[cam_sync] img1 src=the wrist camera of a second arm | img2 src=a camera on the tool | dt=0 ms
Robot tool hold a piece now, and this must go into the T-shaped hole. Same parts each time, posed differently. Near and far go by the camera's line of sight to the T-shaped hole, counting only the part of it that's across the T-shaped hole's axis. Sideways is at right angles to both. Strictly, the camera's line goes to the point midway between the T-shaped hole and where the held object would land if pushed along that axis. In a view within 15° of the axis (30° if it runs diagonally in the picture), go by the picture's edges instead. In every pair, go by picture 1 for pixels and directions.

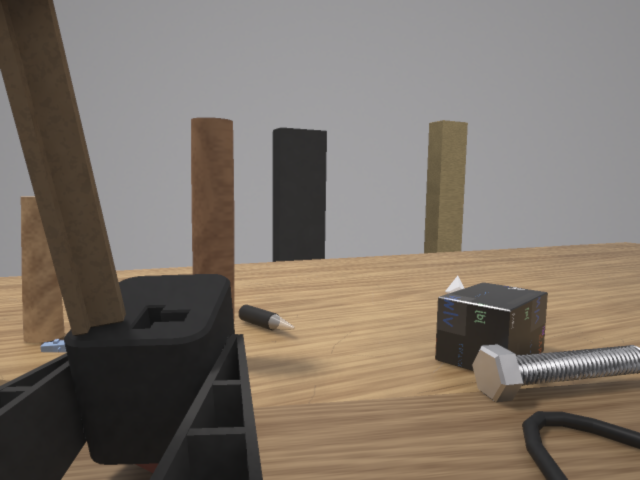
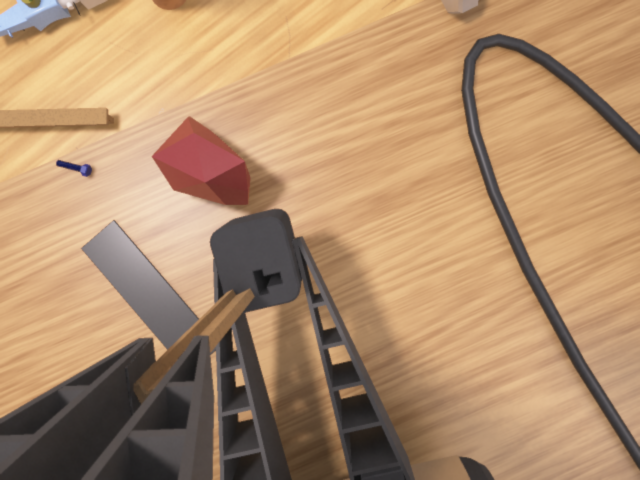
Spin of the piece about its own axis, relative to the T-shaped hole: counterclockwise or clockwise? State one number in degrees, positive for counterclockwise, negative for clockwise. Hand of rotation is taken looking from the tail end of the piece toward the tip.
14
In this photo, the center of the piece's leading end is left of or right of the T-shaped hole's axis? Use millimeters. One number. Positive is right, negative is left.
-12
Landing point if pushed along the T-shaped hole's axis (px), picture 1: [102, 325]

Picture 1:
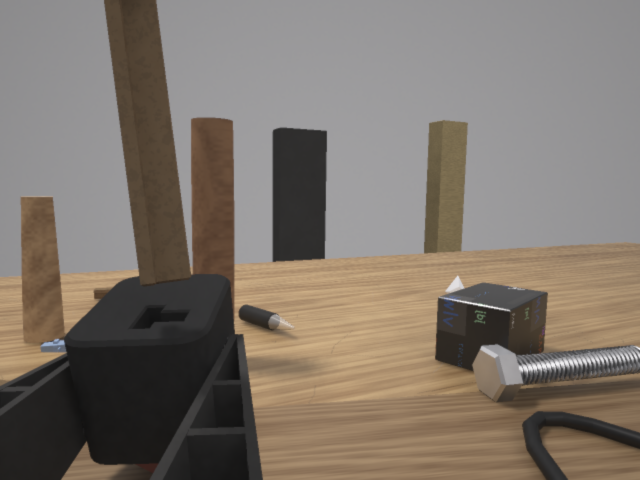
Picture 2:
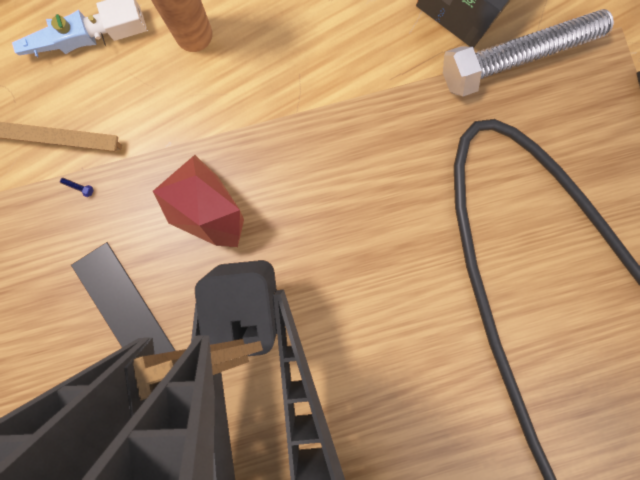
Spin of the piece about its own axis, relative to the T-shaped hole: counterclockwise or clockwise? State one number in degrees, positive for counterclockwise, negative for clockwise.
13
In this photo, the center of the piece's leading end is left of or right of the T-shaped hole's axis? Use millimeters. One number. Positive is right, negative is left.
2
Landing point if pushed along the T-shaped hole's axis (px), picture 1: [173, 323]

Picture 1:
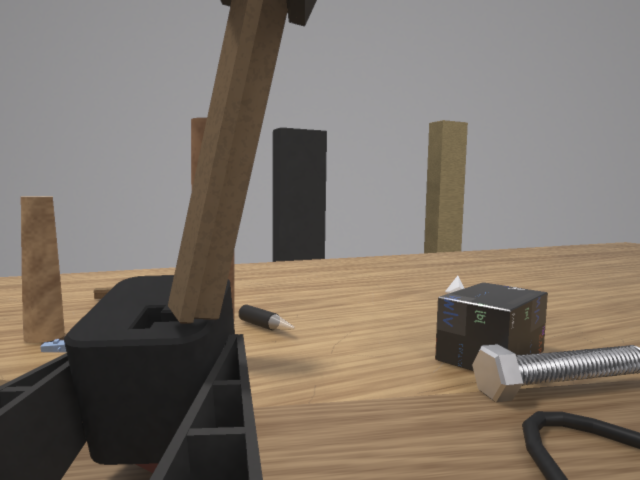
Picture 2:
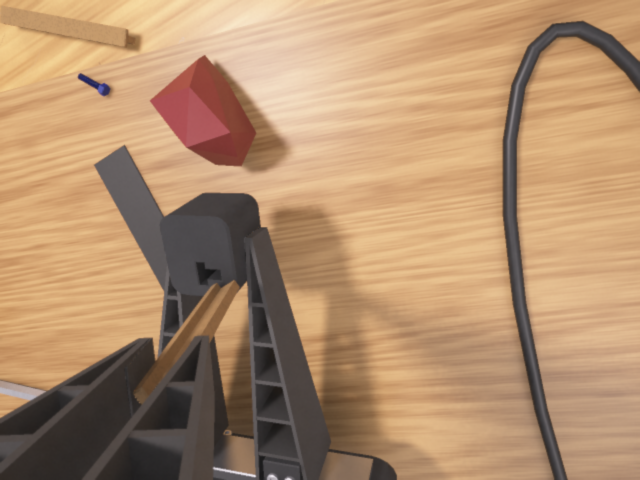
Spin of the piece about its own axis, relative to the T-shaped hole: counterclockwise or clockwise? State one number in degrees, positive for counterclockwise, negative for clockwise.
30
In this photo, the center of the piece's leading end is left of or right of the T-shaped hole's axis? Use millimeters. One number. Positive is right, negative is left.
6
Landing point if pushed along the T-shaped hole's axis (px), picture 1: [195, 325]

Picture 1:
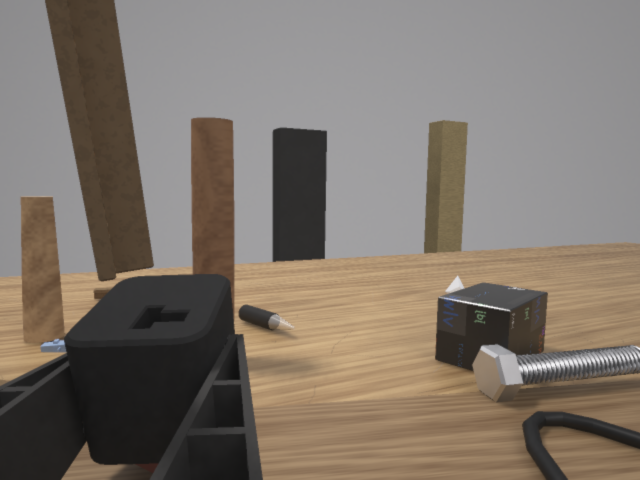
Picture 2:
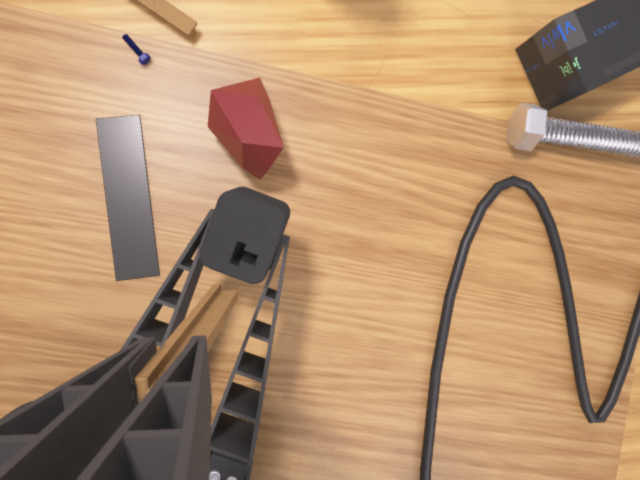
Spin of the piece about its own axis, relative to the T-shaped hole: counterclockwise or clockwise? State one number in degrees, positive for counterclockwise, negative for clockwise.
23
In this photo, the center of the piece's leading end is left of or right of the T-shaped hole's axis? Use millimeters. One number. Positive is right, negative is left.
-5
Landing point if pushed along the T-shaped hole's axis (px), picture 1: [140, 347]

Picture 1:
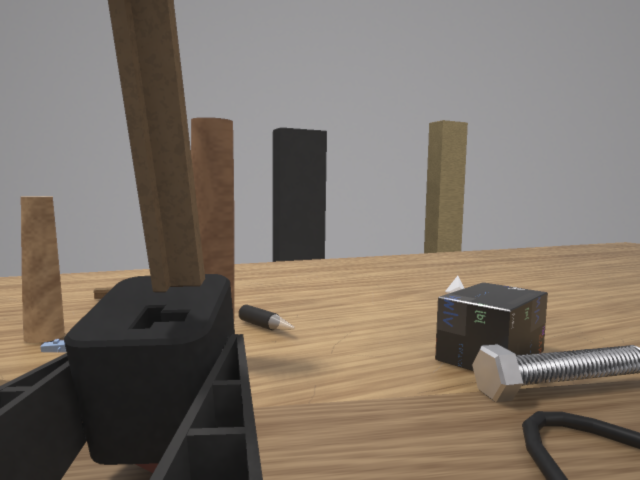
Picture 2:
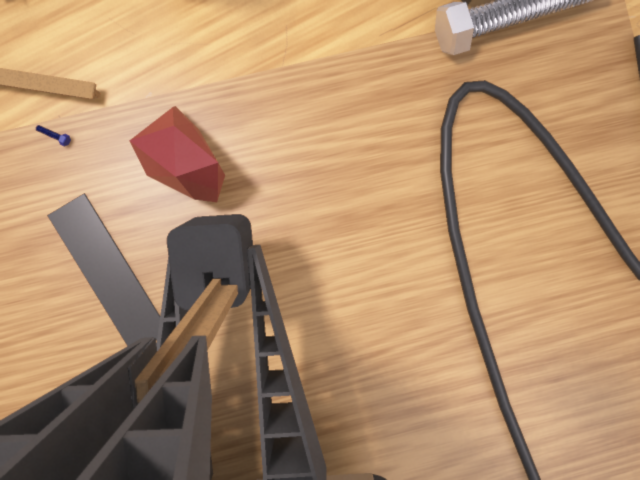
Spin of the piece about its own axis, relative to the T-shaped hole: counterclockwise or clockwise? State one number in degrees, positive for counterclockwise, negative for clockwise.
-2
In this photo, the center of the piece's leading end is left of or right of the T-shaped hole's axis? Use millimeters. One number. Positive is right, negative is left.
5
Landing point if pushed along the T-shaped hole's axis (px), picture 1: [186, 315]

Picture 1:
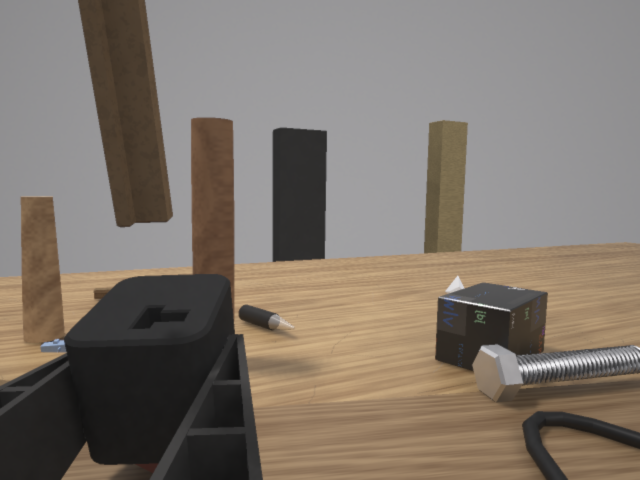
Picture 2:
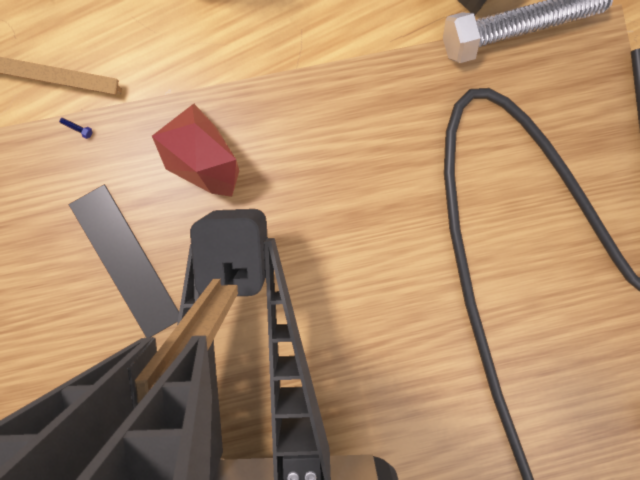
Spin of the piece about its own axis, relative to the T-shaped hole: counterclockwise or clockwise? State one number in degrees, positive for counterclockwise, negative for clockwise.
0
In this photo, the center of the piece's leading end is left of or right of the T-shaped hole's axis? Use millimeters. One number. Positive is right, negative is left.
0
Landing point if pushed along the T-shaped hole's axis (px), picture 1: [162, 315]
